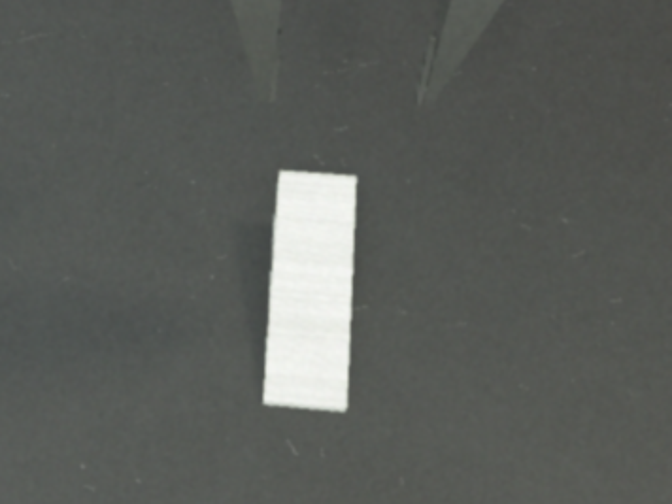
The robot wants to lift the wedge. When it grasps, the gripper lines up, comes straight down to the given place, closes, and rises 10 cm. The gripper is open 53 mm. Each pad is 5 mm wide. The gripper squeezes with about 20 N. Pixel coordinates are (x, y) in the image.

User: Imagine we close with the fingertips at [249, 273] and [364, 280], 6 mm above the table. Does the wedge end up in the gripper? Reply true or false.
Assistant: true
